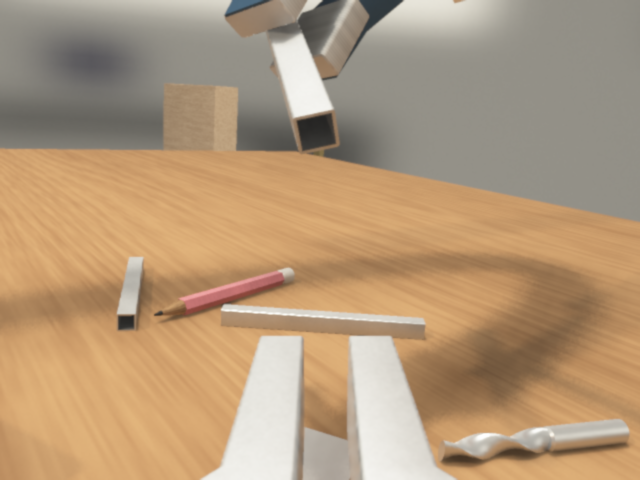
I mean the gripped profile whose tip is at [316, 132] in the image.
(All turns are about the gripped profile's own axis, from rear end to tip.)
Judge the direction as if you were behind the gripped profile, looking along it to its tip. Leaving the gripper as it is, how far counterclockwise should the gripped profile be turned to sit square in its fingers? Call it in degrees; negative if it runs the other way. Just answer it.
-29
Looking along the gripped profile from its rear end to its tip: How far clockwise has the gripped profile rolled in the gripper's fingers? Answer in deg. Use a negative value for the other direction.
-29
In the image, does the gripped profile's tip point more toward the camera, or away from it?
Toward
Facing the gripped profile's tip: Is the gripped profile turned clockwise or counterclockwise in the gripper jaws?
Clockwise
